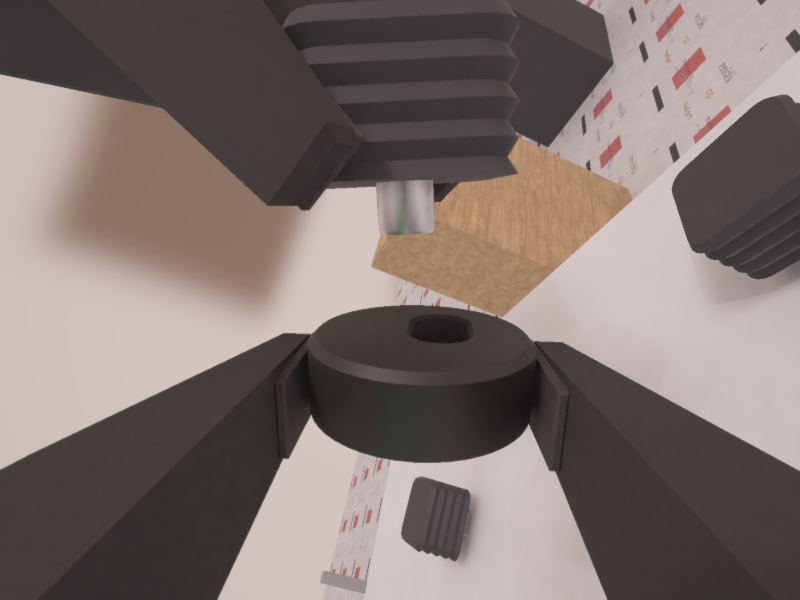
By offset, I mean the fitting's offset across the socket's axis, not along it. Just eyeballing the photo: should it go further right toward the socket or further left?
It should go further right.

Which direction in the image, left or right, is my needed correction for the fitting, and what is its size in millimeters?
Right, 8.7 mm

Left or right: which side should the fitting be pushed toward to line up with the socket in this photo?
right

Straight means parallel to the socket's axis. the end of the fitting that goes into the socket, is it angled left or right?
right

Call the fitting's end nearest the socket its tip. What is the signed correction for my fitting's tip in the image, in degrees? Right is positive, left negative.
-4°
